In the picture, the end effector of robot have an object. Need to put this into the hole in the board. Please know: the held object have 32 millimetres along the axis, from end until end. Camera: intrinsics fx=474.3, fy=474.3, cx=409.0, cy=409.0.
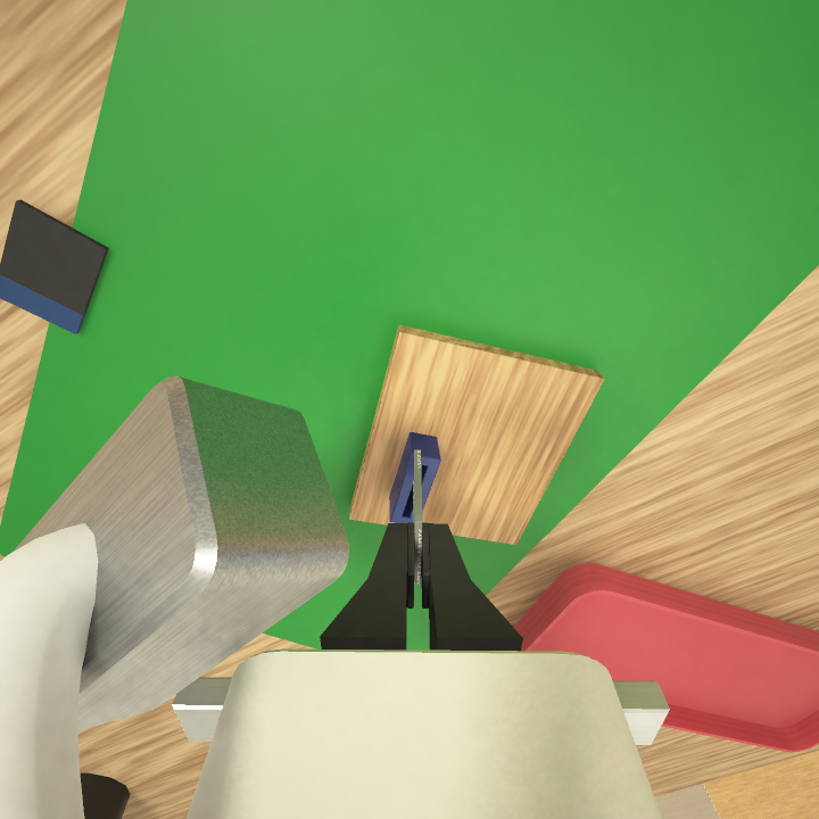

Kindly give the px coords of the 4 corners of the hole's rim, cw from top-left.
x=420, y=465, x=427, y=466, x=409, y=518, x=402, y=516
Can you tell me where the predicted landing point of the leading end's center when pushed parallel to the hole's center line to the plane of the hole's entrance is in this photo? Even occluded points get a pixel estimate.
x=415, y=463
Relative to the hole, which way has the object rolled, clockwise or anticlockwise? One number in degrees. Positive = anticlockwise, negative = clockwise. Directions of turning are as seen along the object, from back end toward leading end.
15
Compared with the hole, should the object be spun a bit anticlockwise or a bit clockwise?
clockwise
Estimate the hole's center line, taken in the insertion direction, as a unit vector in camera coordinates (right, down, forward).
[-0.05, -0.52, 0.85]
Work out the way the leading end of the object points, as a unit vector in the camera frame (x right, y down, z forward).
[0.01, -0.51, 0.86]
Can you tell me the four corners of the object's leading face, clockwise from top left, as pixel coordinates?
x=414, y=449, x=420, y=449, x=419, y=506, x=413, y=506
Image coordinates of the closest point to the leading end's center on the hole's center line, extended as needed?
x=416, y=508
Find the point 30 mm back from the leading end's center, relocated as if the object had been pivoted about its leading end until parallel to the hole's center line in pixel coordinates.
x=424, y=549
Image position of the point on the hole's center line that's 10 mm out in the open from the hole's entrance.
x=416, y=512
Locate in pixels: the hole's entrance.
x=414, y=492
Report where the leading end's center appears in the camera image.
x=416, y=479
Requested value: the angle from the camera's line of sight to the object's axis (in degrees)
39 deg
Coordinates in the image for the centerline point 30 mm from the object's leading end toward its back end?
x=417, y=549
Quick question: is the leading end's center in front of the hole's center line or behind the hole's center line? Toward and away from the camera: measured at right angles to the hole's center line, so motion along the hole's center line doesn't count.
In front
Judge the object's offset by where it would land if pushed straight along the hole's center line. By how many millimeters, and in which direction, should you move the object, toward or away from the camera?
13 mm away from the camera
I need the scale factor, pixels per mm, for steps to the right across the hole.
2.8
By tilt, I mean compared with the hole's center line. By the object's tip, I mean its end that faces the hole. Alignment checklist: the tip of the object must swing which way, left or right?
left
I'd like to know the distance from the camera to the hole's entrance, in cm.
17.3 cm
